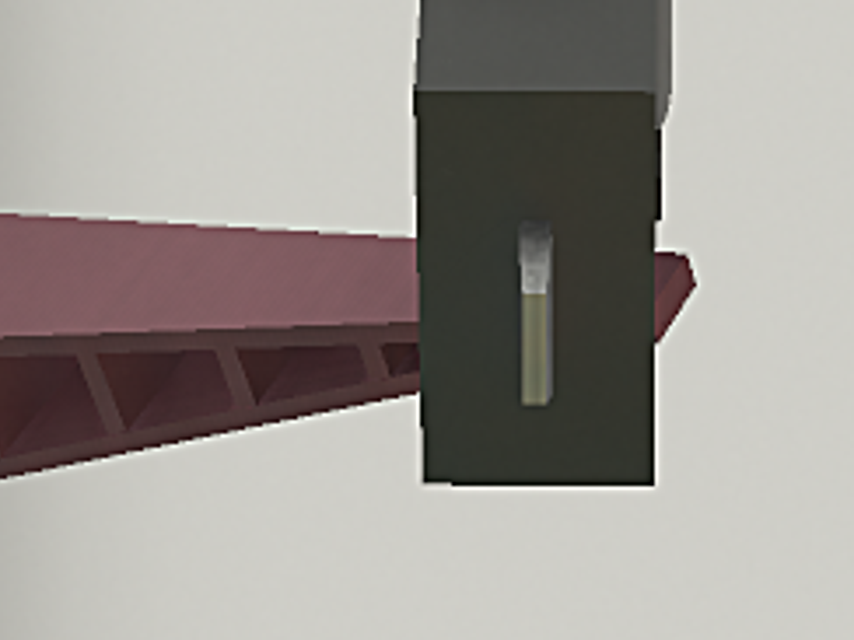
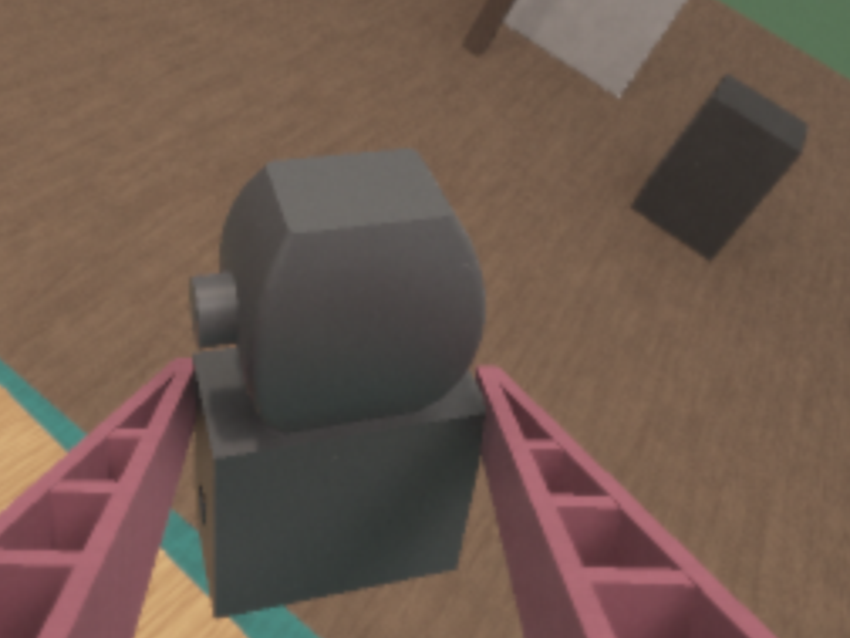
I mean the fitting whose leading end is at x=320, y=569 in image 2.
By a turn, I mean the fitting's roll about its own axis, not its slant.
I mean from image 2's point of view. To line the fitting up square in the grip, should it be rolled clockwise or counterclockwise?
clockwise
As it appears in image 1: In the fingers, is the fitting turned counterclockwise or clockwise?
clockwise
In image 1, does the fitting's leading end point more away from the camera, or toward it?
toward
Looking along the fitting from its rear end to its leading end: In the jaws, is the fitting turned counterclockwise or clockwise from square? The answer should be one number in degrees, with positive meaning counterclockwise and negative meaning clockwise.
+16
